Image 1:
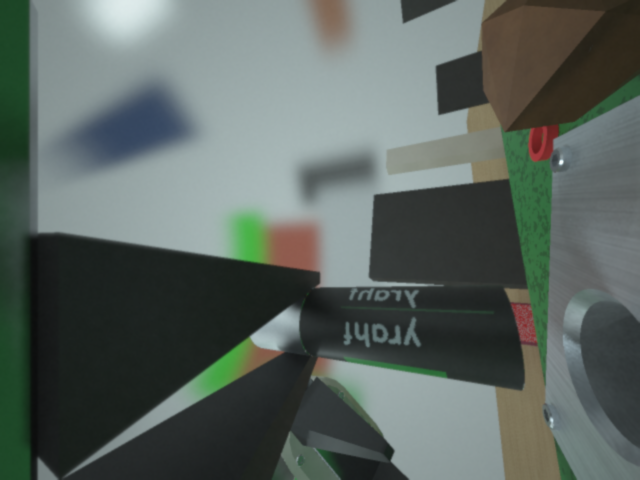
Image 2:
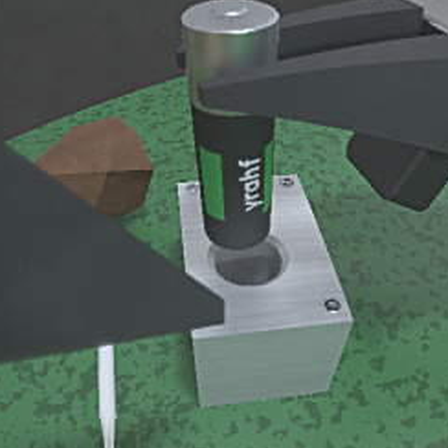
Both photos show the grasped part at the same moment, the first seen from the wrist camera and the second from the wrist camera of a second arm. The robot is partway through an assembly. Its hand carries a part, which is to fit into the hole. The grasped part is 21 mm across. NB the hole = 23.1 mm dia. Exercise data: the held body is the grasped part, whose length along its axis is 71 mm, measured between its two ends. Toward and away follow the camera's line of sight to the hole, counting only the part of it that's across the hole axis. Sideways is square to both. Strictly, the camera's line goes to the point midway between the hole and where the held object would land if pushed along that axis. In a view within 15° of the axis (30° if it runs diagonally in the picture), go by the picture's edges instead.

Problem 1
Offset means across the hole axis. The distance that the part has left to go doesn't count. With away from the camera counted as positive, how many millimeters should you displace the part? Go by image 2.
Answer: -1.4 mm
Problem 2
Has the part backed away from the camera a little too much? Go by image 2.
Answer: Yes
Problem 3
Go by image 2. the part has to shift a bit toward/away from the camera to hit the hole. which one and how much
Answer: toward, 1.4 mm
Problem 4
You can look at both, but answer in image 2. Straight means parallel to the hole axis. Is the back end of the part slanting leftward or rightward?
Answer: It slants leftward.
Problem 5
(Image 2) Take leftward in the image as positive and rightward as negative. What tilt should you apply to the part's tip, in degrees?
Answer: 2°
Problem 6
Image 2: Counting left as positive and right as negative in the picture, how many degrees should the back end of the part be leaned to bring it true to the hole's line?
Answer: -2°
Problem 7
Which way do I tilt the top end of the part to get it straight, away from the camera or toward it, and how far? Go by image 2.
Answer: Away from the camera, 6 degrees
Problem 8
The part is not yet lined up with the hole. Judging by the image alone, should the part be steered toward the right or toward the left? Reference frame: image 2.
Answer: Toward the right
